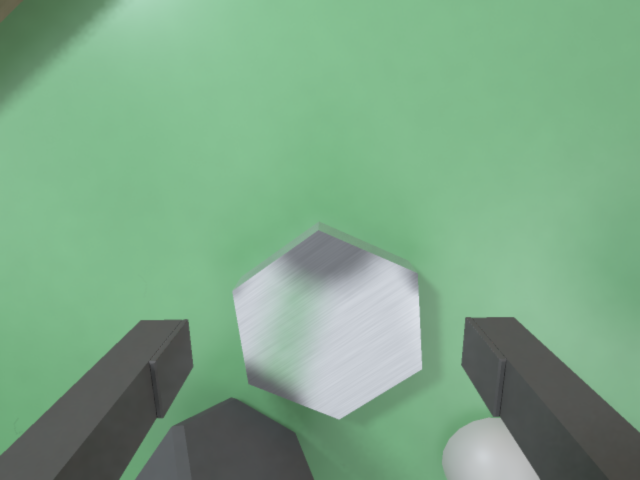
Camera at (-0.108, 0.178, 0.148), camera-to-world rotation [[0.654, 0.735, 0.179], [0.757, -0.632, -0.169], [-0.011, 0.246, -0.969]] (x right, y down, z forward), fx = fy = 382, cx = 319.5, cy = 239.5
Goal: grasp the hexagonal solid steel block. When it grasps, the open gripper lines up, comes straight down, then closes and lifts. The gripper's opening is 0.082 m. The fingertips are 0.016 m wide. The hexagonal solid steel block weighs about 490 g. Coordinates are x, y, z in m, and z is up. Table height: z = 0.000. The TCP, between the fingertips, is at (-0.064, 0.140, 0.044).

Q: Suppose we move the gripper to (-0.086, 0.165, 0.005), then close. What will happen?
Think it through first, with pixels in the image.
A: Open fingertips: (228, 213) and (445, 211)
Their height above the table: 0.005 m
Way in: clear.
The fingers overlap it by 0.010 m from their tips.
They meet a corner or a slope.
That's too steep for friction to hold.
Answer: It slips out as the fingers close.
